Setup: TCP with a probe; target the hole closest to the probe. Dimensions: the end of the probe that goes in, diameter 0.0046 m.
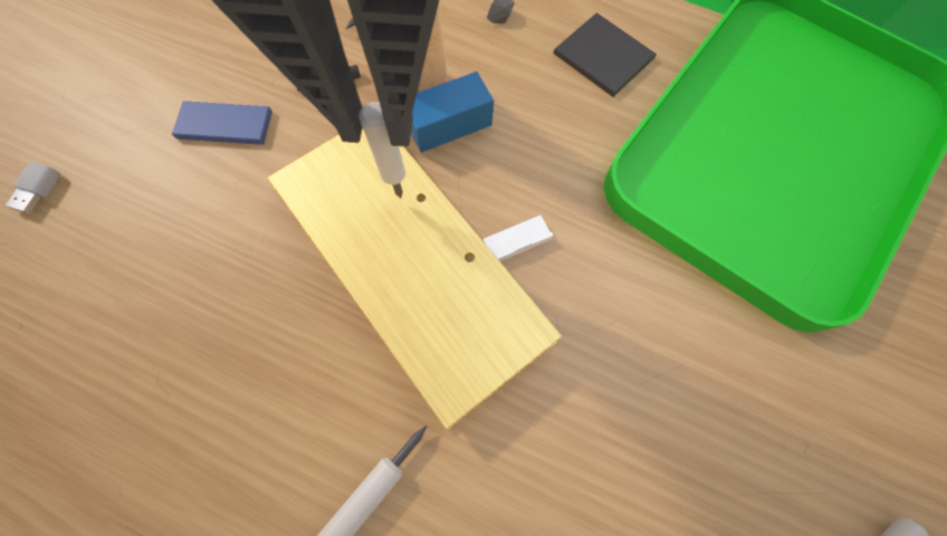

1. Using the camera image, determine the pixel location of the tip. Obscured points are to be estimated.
(400, 198)
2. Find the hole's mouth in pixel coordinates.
(421, 197)
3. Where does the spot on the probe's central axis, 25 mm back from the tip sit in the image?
(393, 173)
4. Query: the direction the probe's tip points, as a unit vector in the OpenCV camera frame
[0.01, 0.35, 0.94]
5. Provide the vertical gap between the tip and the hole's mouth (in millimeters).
4.3
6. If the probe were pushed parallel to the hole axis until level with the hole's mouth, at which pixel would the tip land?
(401, 202)
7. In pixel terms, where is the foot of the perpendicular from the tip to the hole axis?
(420, 194)
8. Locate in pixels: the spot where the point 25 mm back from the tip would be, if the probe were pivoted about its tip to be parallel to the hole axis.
(394, 174)
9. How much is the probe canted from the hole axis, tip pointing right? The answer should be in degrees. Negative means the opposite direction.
1
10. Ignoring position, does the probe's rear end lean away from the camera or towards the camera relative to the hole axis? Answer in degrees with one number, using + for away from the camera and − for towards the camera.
1
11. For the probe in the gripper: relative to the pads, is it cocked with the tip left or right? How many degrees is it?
1° right
